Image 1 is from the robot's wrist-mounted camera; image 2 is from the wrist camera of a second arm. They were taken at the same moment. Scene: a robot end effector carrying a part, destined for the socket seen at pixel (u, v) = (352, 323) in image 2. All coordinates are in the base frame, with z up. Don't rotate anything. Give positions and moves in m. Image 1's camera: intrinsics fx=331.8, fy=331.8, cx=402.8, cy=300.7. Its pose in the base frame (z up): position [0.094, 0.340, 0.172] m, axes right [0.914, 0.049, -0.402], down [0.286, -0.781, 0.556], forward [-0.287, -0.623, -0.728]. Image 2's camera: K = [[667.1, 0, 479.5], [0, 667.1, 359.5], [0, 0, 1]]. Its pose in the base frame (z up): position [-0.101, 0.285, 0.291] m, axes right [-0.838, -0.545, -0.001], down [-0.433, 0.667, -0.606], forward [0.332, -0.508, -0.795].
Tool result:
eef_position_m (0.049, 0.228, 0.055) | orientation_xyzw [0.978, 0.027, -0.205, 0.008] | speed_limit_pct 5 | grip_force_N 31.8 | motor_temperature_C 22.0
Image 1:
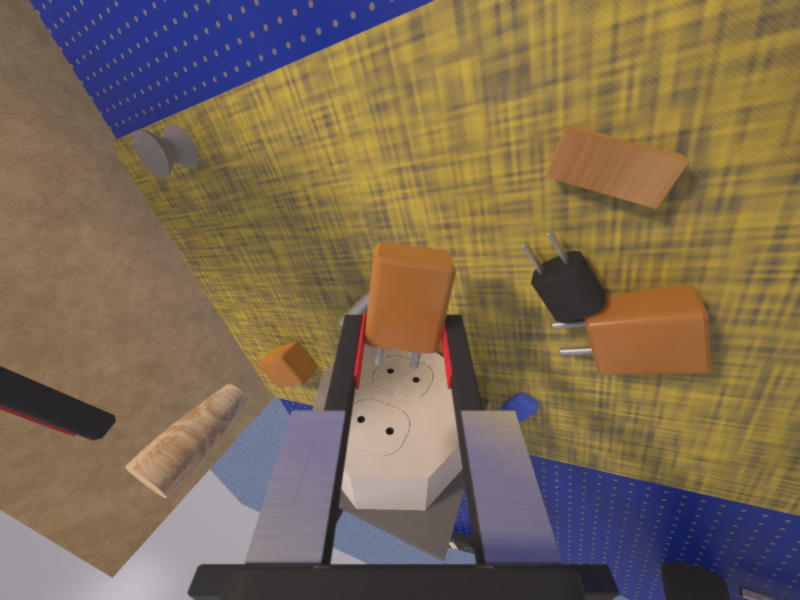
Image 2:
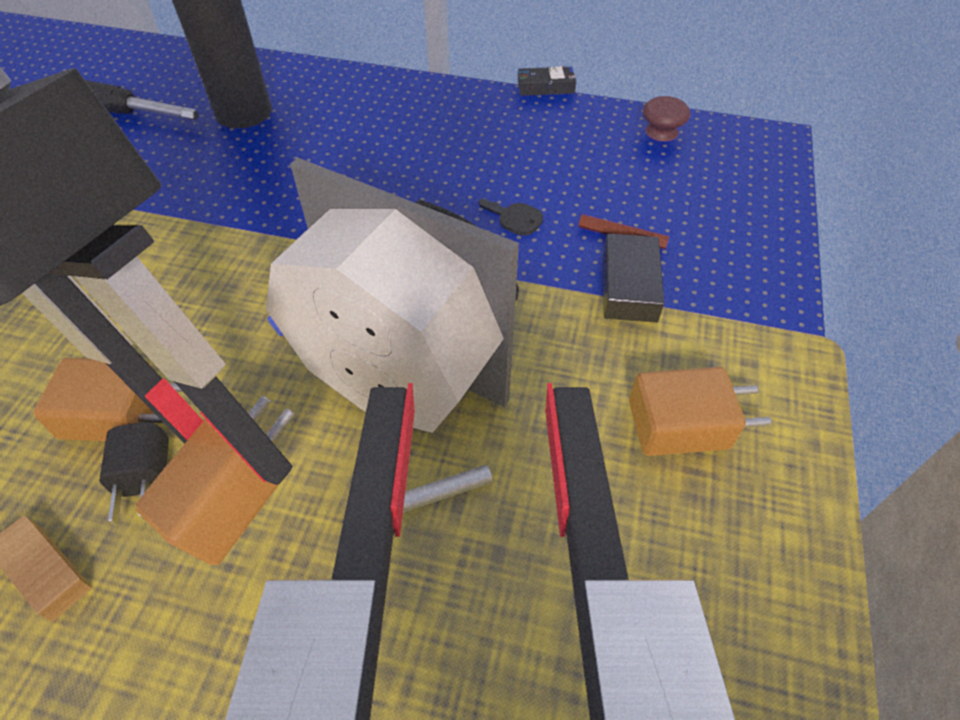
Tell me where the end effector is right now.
(0.049, 0.228, 0.055)
